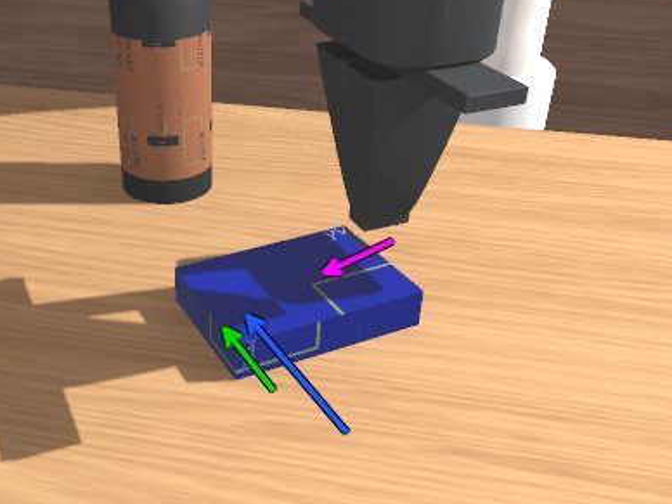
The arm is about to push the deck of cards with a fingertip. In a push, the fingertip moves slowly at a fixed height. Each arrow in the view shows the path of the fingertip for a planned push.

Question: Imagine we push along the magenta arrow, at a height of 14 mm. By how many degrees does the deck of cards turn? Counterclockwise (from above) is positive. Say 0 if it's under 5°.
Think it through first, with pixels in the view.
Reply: The push goes from (391, 241) to (325, 272).
In the view, it goes mostly left.
The center of mass is at (295, 295). Projected to the push's height, it's at (295, 287).
The push's line passes through the center of mass.
Pushing left, through the center of mass, slides it with almost no turn.
Answer: 0
